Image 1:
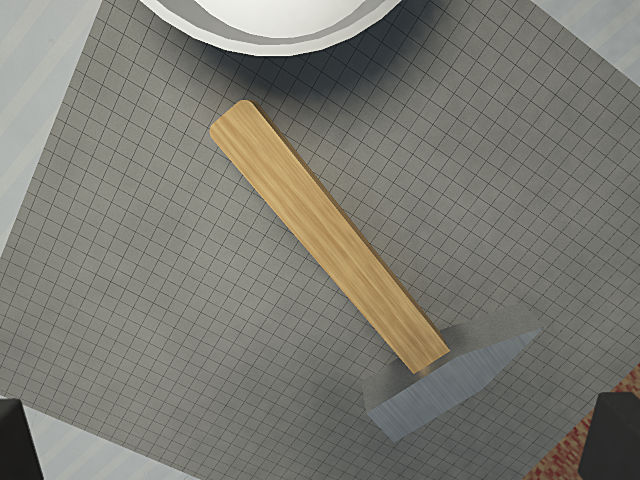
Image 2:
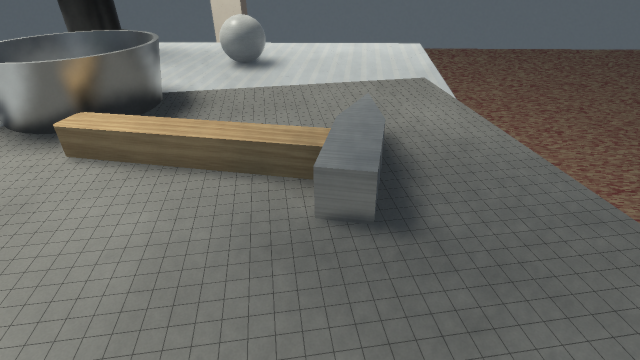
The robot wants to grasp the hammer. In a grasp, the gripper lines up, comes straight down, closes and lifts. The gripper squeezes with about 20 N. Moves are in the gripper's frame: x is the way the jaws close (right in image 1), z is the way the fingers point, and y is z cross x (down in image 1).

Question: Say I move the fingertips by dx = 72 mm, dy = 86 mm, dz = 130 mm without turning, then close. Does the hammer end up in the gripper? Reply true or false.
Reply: true
